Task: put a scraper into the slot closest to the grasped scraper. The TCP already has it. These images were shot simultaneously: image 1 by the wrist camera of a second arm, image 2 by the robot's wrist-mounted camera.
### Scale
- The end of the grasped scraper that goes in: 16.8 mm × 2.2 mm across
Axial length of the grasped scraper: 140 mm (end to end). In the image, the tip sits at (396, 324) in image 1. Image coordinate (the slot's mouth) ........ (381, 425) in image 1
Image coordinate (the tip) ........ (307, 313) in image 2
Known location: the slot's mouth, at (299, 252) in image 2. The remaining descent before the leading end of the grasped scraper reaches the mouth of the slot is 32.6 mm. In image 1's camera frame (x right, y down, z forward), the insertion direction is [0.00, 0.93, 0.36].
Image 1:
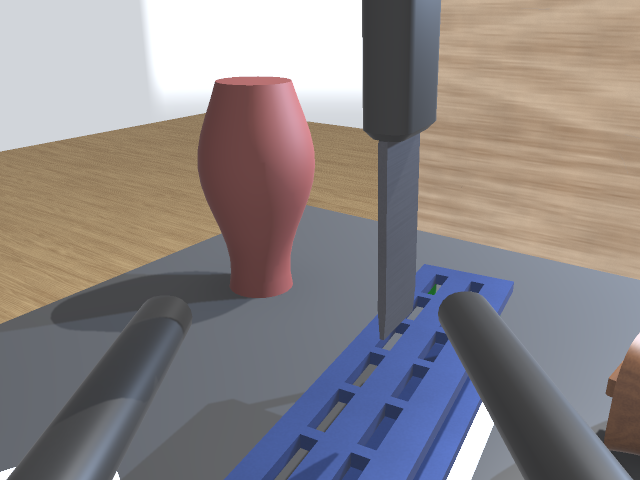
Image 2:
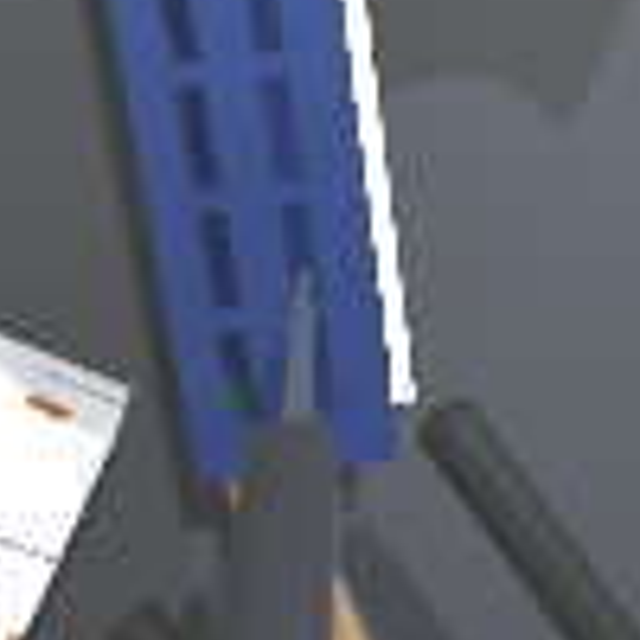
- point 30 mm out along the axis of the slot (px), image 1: (385, 331)
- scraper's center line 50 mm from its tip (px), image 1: (400, 135)
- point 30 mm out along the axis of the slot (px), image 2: (292, 313)
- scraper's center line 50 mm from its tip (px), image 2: (293, 473)
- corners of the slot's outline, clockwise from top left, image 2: (276, 203), (306, 200), (321, 300), (291, 303)
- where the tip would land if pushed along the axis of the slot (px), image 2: (313, 247)
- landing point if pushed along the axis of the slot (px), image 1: (391, 427)
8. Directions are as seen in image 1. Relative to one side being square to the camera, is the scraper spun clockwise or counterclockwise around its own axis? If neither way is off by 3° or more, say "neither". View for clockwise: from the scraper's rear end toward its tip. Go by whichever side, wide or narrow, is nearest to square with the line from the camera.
clockwise
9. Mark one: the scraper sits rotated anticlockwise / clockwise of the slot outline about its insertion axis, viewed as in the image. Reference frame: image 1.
clockwise
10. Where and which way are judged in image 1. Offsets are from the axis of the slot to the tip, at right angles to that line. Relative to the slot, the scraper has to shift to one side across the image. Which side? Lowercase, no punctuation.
left
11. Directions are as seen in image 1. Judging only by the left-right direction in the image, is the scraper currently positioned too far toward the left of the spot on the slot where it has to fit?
No
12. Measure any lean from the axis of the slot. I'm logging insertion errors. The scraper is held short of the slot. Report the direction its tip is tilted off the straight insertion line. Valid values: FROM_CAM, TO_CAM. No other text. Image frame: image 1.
FROM_CAM
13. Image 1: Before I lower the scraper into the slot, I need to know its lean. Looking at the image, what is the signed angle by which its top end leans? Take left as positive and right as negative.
2°
